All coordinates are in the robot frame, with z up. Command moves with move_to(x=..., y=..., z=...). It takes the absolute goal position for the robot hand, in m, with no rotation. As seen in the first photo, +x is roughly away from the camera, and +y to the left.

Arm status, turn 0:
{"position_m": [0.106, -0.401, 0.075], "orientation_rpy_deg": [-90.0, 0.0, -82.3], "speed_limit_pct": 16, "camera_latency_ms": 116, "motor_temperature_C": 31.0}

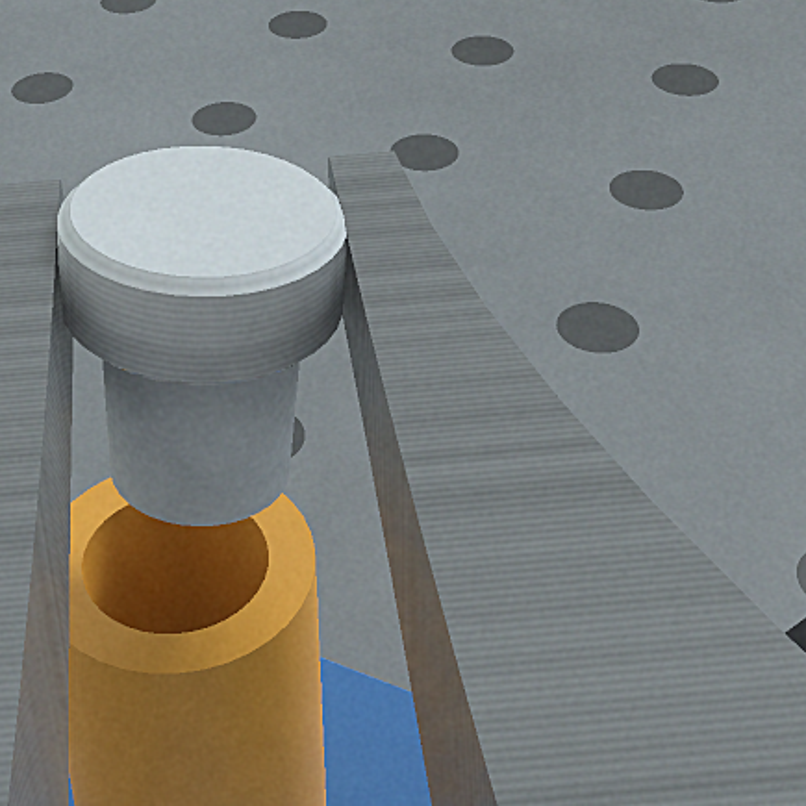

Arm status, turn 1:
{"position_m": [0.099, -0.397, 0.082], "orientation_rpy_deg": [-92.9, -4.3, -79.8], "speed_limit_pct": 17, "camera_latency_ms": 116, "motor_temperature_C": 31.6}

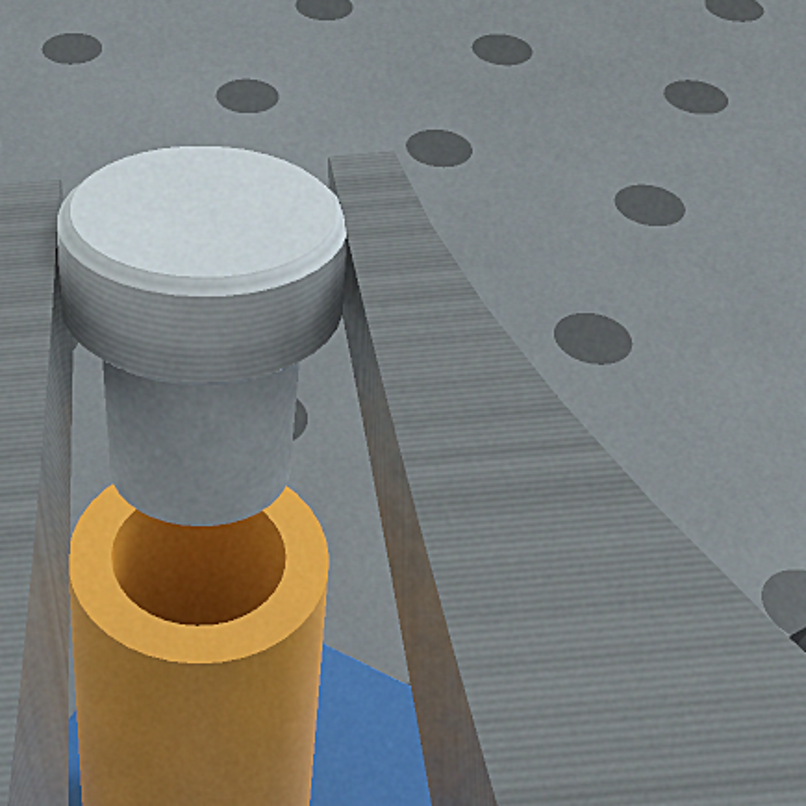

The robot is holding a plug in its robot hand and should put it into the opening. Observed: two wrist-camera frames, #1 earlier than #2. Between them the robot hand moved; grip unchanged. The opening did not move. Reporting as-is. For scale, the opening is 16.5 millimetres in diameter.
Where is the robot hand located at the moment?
[0.099, -0.397, 0.082]
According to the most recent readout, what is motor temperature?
31.6 C
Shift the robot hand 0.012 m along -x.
move_to(x=0.087, y=-0.397, z=0.082)
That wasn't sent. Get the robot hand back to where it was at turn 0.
move_to(x=0.106, y=-0.401, z=0.075)
